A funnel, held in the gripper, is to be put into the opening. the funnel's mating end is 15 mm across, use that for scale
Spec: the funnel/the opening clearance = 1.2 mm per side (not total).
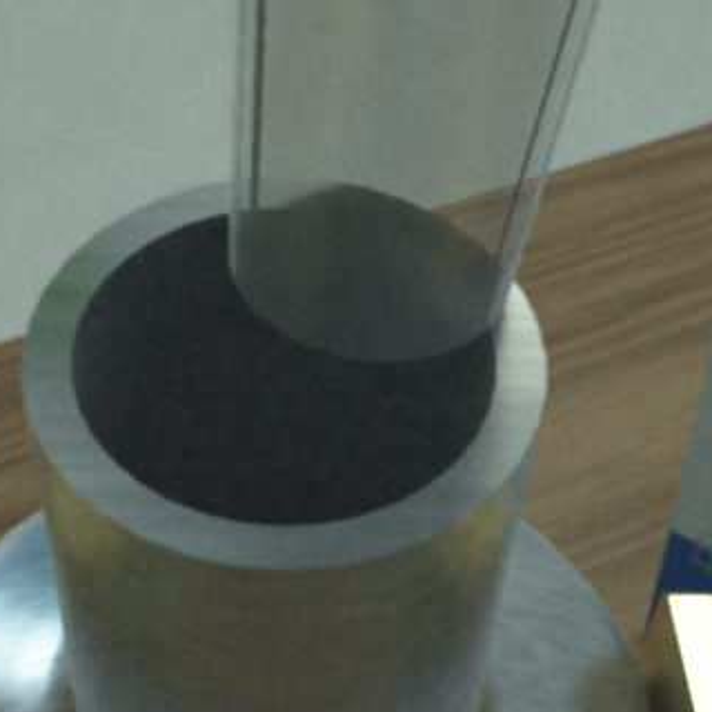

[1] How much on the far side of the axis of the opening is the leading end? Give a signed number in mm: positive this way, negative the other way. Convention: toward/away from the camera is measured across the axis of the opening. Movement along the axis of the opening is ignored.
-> 5.0
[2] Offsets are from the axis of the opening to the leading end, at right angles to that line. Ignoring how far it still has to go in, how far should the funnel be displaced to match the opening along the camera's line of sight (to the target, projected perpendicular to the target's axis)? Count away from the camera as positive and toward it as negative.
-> -5.0 mm
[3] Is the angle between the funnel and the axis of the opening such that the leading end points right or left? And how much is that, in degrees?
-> 3.9 deg left
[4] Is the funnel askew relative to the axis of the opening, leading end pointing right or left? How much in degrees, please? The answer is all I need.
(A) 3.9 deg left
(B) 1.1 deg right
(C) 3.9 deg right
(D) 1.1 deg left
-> A
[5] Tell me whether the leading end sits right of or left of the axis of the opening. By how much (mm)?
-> 3.4 mm right
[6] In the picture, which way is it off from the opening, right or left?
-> right
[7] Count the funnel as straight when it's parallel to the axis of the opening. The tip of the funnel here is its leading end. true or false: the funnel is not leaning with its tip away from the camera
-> true
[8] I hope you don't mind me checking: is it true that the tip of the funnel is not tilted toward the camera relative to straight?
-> No
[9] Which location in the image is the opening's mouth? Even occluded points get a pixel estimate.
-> [283, 355]
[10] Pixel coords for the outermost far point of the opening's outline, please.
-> [294, 208]
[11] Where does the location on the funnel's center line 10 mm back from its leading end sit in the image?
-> [403, 59]
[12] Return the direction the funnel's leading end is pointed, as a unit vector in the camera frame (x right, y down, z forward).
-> [-0.08, 0.63, 0.77]
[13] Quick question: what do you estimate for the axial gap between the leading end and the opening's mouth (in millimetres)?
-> 0.6
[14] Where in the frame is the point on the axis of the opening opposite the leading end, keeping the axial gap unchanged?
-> [284, 344]
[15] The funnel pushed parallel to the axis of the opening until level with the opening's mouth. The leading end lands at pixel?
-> [369, 271]
